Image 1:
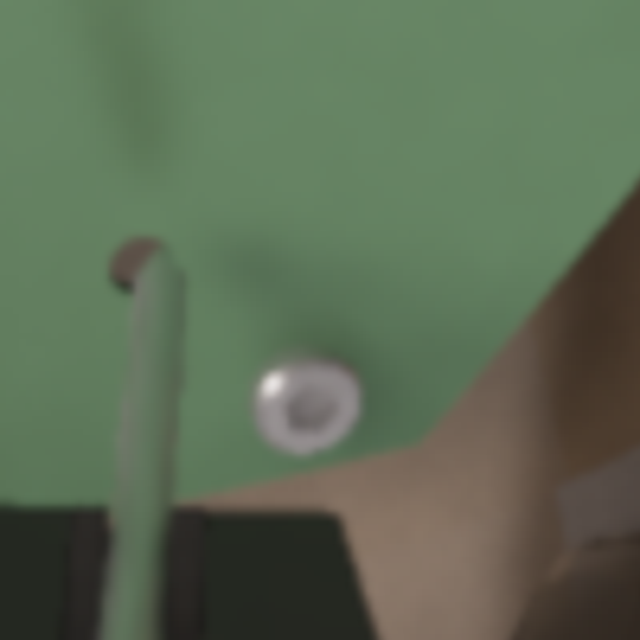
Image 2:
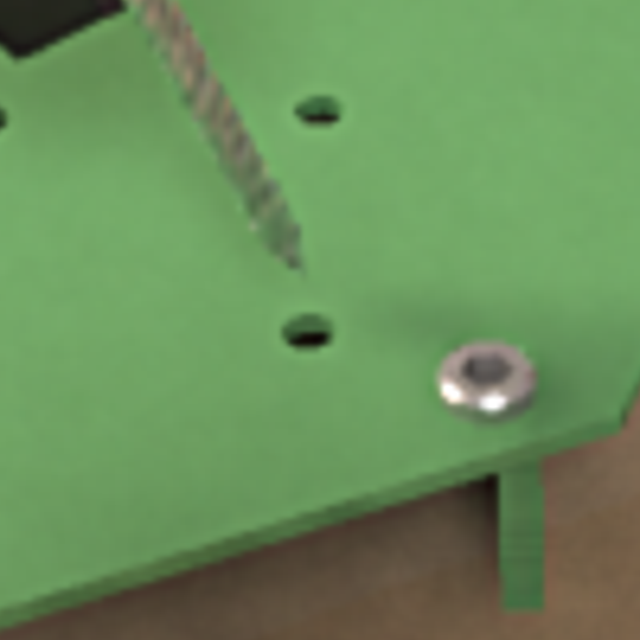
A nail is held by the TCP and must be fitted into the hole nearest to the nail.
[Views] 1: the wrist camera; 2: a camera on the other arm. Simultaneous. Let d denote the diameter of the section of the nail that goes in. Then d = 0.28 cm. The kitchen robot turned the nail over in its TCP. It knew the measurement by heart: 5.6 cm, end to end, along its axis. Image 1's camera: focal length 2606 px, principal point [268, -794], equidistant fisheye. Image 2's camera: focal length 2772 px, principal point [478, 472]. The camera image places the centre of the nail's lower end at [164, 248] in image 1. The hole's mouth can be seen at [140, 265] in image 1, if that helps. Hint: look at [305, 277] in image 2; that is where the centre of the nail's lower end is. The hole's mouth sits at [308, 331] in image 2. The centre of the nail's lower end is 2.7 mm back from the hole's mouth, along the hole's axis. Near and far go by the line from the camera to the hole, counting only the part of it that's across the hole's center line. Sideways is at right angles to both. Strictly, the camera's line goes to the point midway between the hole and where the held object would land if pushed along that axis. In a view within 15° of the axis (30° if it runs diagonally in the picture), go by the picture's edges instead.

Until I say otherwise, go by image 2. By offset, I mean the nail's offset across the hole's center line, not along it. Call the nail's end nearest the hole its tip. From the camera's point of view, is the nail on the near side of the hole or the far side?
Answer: The far side.

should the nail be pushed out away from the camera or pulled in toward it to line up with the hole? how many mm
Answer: pulled in toward the camera, 2.5 mm

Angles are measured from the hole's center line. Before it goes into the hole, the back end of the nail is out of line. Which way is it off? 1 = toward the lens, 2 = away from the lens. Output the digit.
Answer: 1
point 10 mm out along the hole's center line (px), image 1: [191, 348]
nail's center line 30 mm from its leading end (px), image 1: [139, 554]
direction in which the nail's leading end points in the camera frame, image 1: [0.00, -0.08, 1.00]
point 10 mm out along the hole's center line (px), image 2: [298, 216]
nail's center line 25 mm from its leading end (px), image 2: [157, 11]
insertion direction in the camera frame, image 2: [0.03, 0.72, 0.69]
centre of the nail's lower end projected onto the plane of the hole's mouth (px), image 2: [307, 308]
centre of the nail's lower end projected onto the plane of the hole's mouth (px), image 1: [150, 227]

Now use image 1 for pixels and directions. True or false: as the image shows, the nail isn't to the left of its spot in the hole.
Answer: True

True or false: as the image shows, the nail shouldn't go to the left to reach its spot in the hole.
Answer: False
